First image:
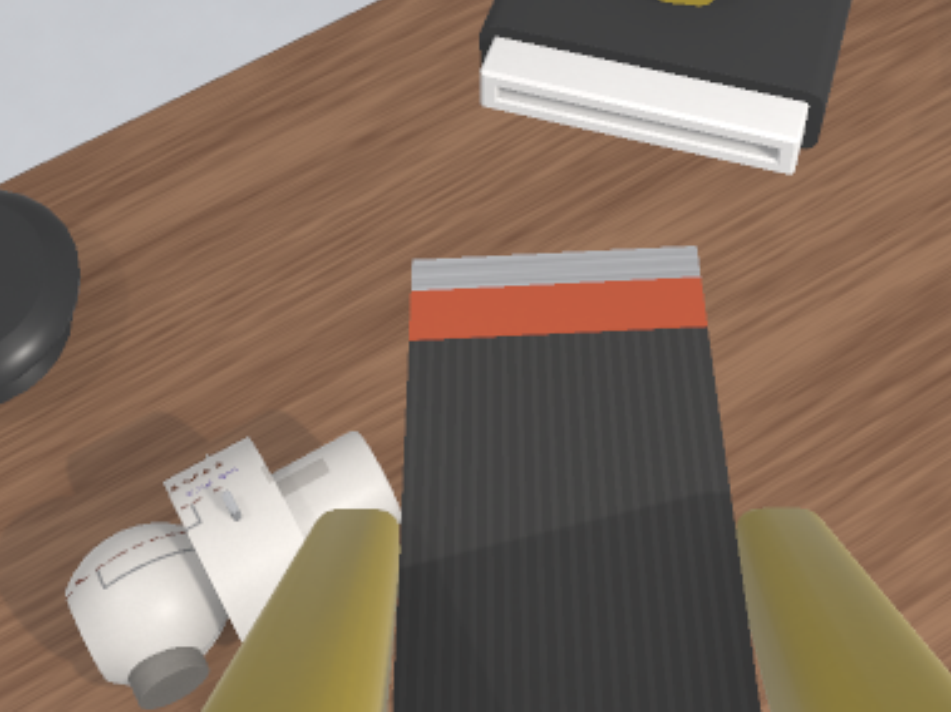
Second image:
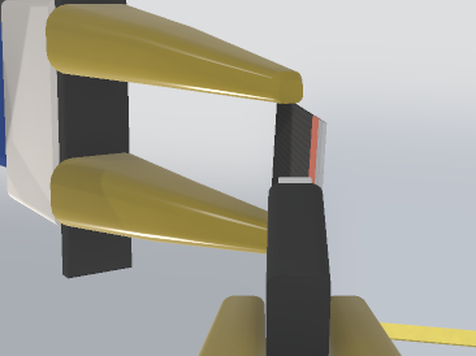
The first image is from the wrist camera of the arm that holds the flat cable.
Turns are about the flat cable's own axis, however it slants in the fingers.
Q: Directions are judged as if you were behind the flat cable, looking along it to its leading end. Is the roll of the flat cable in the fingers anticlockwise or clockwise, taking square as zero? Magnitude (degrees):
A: anticlockwise, 3.8 deg

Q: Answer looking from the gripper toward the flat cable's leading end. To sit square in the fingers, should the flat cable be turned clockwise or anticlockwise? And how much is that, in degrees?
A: clockwise, 3.8 deg
